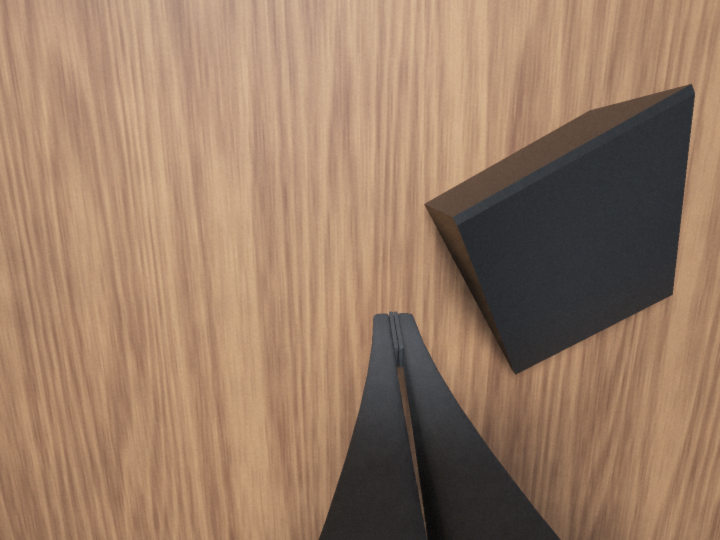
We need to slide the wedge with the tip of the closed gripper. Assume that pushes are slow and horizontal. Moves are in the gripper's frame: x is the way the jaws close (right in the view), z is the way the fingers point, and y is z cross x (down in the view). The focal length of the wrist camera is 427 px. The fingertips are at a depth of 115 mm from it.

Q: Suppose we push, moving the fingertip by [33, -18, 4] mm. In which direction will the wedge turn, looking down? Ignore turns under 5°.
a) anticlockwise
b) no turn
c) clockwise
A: b
